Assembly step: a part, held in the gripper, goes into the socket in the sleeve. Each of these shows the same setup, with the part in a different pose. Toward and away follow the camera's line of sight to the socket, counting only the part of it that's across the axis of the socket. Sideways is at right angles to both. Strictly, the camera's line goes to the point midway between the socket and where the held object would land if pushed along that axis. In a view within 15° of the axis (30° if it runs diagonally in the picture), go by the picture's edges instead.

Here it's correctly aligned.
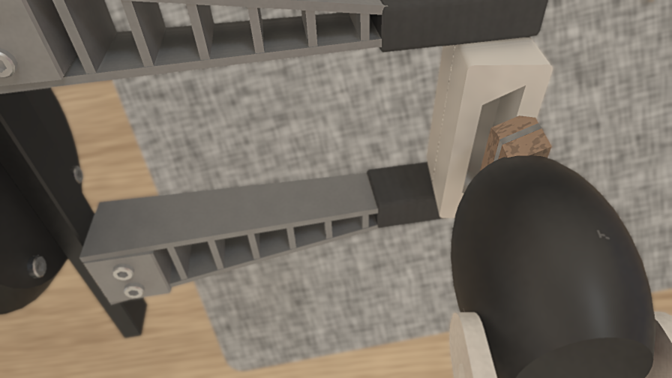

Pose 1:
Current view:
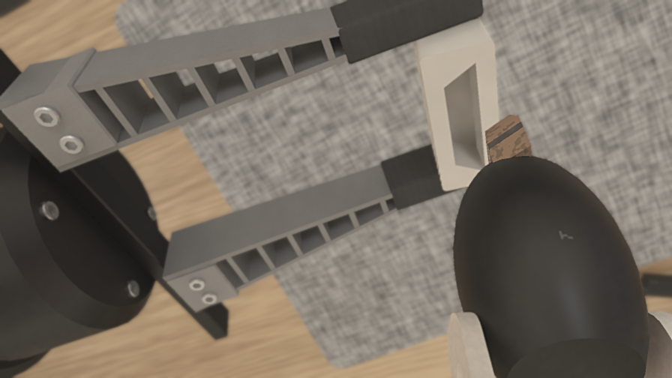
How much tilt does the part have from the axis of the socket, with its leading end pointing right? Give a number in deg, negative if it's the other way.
3
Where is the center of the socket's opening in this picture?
(465, 125)
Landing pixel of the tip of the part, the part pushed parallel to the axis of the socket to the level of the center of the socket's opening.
(481, 115)

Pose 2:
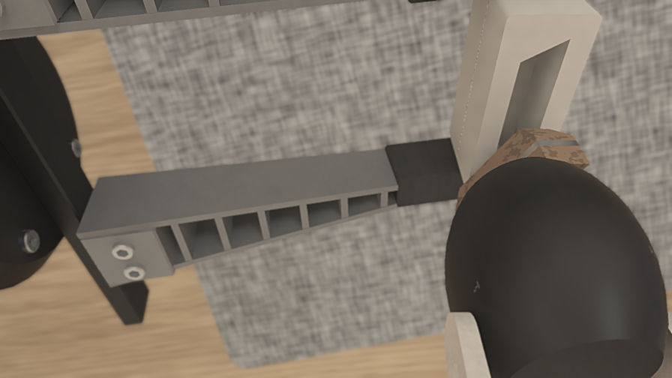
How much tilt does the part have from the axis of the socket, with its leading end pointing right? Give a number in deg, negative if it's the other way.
0
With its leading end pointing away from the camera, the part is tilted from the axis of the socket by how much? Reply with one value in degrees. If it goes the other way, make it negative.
0
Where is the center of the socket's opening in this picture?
(524, 118)
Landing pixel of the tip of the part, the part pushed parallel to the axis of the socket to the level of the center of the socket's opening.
(495, 160)

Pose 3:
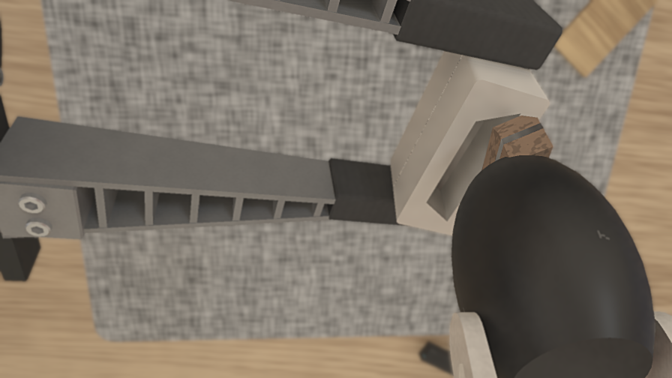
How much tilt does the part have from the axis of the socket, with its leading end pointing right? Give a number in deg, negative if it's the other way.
0
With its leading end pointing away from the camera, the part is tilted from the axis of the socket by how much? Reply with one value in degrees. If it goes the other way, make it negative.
0
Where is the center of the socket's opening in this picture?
(464, 169)
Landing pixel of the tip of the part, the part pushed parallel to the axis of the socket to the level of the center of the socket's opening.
(492, 158)

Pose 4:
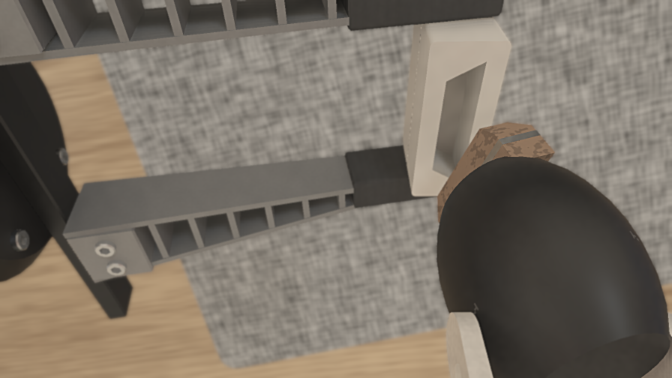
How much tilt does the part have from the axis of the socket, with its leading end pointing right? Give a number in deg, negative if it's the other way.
-9
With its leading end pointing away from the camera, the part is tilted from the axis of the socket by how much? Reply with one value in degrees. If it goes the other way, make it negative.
-4
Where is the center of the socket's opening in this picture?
(455, 129)
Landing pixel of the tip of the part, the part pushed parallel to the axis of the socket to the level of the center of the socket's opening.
(456, 136)

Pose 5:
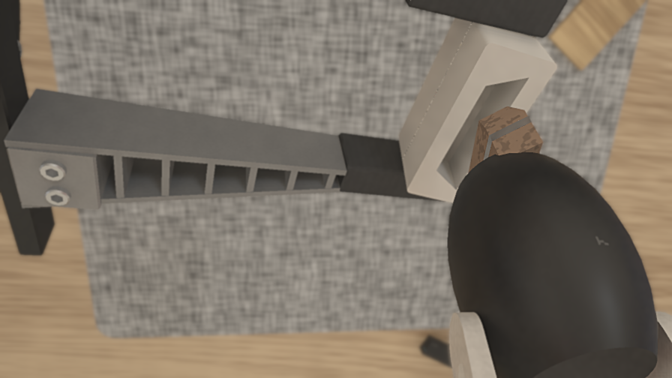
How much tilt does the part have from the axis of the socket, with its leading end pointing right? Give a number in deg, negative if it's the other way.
-2
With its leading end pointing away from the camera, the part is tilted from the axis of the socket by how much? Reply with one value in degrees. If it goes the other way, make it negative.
-6
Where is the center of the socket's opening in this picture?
(474, 135)
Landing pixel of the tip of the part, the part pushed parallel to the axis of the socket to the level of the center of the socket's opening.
(473, 128)

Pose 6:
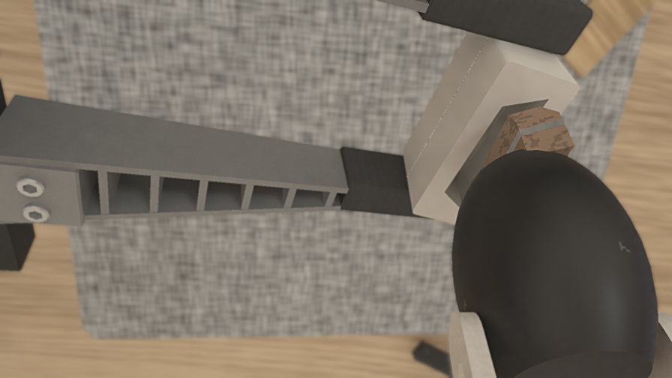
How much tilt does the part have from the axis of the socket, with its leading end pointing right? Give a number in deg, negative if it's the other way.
4
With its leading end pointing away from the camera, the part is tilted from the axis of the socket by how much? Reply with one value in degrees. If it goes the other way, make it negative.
-4
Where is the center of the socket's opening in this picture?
(486, 157)
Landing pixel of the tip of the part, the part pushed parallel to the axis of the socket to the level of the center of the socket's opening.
(500, 147)

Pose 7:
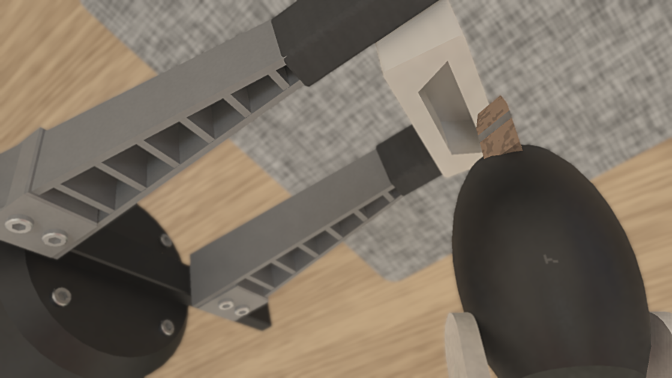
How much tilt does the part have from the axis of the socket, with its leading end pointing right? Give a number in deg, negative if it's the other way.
5
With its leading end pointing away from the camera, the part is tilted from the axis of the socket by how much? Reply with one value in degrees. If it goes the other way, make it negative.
4
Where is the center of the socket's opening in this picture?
(452, 119)
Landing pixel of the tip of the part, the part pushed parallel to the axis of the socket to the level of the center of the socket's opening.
(487, 104)
